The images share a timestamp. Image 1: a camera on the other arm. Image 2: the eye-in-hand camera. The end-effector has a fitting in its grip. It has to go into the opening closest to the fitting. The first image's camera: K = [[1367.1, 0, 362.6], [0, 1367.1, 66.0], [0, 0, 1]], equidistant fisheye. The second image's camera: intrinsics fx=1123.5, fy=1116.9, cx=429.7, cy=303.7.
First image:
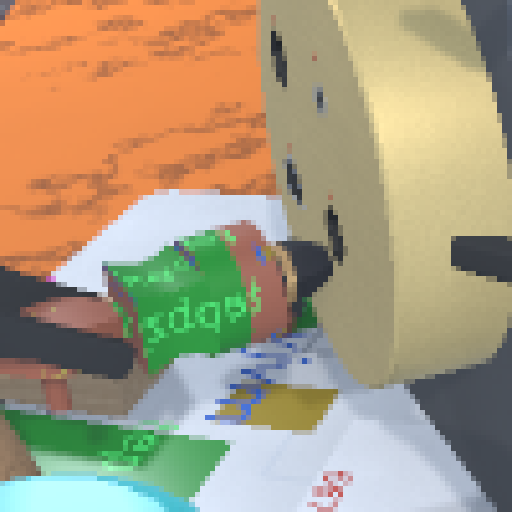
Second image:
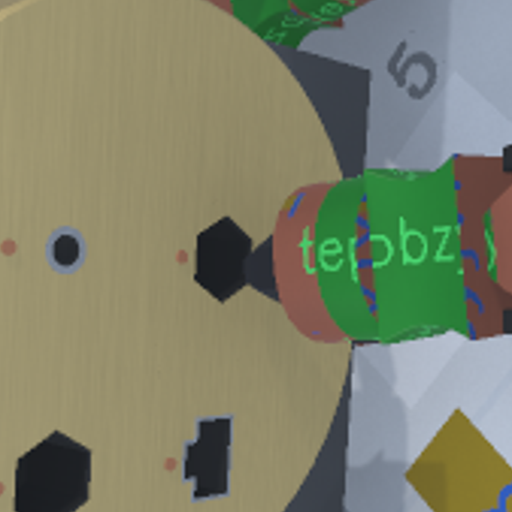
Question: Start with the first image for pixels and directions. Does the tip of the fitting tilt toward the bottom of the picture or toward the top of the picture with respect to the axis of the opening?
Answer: Up
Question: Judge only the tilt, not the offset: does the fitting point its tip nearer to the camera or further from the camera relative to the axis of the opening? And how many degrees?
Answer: Further, 7°
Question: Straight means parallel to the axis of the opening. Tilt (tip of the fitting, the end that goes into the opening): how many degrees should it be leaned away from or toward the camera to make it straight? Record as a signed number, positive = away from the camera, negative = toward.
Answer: -7°
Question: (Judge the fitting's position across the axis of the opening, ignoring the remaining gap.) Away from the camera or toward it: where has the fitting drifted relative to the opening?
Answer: Away from it
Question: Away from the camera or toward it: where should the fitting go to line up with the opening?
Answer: Toward it
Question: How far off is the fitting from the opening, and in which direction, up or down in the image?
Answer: 4.2 mm down
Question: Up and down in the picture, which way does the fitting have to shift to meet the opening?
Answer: Up
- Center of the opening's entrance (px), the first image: [334, 235]
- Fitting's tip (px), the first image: [326, 259]
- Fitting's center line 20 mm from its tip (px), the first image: [233, 287]
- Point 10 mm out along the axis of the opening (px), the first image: [286, 246]
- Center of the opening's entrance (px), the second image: [224, 259]
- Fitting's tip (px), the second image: [258, 270]
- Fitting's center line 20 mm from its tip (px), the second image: [360, 259]
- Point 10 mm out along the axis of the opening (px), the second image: [273, 262]
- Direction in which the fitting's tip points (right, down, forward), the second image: [-0.83, 0.06, 0.56]
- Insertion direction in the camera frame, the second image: [-0.82, -0.07, 0.57]
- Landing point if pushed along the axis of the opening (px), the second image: [248, 269]
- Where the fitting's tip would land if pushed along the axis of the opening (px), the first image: [335, 257]
